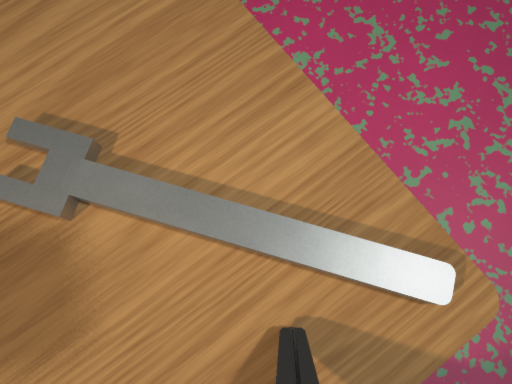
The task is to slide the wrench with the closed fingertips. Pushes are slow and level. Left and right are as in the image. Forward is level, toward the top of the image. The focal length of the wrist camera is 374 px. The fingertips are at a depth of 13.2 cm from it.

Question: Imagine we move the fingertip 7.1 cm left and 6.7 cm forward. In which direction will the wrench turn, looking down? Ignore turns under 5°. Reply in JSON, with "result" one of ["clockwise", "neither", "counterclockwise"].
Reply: {"result": "clockwise"}
